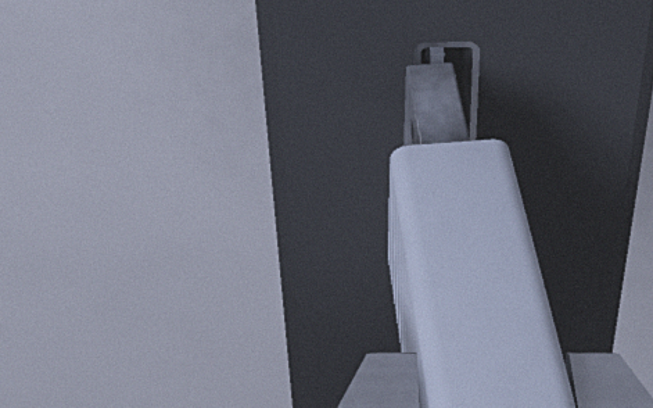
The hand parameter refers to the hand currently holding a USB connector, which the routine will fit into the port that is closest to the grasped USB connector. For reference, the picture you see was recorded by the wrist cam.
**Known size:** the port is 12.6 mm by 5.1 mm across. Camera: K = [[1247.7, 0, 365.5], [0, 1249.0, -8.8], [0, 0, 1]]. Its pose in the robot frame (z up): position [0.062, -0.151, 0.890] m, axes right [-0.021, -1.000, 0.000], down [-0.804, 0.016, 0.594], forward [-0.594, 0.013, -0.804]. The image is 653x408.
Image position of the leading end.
(427, 107)

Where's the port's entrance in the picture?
(445, 95)

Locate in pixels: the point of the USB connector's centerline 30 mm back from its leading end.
(478, 371)

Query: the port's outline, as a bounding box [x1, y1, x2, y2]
[420, 46, 473, 142]

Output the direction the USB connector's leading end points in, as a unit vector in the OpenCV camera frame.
[-0.10, -0.63, 0.77]

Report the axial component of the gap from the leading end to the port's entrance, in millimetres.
3 mm

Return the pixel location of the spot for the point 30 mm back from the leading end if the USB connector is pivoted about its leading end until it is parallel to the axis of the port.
(442, 363)

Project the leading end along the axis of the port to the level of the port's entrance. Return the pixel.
(426, 86)

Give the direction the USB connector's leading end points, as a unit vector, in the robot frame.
[0.05, 0.10, -0.99]

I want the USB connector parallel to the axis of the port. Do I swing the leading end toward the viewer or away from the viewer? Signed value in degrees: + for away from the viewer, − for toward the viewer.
3

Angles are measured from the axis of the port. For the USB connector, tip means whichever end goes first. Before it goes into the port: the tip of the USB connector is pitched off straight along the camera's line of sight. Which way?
Toward the lens

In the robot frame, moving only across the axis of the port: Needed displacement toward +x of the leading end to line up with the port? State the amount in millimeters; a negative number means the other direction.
-1

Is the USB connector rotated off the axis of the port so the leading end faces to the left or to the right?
Left

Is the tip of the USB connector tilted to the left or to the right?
The tip is tilted to the left.

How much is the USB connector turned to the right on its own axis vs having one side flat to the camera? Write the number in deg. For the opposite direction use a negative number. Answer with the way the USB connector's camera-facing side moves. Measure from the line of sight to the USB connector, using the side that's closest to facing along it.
10

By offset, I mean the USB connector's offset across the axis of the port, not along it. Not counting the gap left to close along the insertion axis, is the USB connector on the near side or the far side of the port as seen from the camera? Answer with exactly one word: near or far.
near
